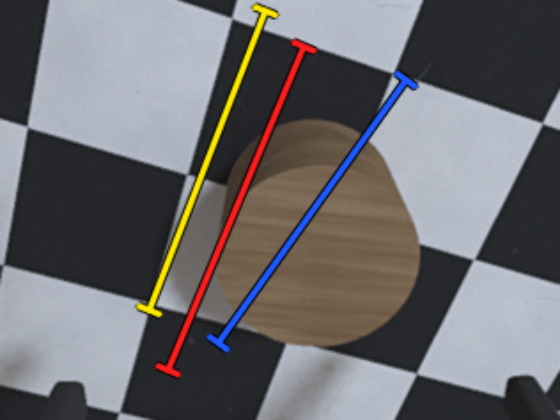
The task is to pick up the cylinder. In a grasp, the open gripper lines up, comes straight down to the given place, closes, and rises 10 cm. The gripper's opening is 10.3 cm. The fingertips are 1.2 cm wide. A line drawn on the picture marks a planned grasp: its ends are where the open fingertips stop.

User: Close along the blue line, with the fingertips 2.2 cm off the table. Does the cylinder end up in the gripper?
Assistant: Yes
